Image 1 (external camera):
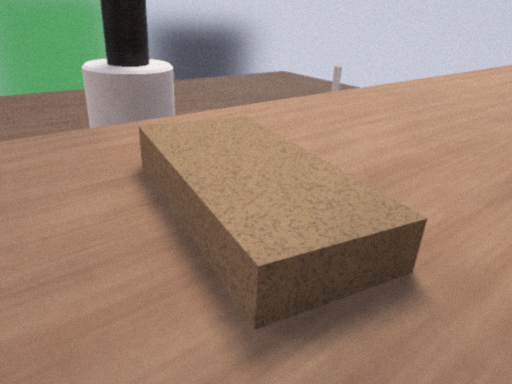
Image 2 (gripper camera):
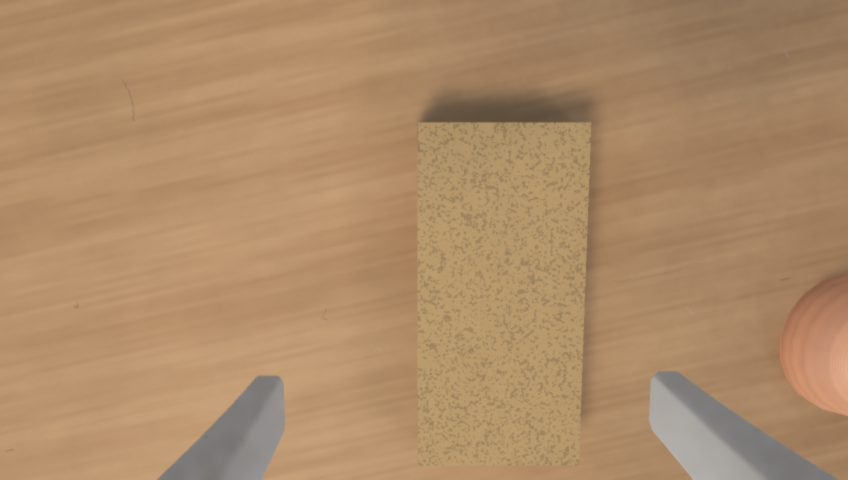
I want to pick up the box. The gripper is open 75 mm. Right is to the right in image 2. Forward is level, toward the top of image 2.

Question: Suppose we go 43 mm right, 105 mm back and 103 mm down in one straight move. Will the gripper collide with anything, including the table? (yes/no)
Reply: no
